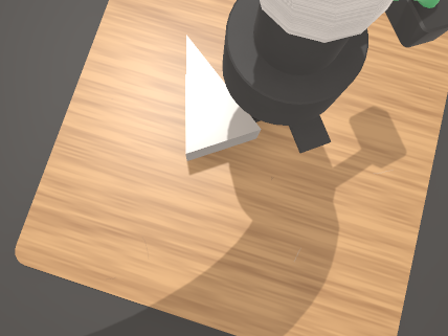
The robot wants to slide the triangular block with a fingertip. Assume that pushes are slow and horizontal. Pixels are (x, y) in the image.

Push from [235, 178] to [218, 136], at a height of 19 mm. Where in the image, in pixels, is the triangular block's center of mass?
[210, 110]

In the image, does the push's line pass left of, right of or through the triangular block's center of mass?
Through it

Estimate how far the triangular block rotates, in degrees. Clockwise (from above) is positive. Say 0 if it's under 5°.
0
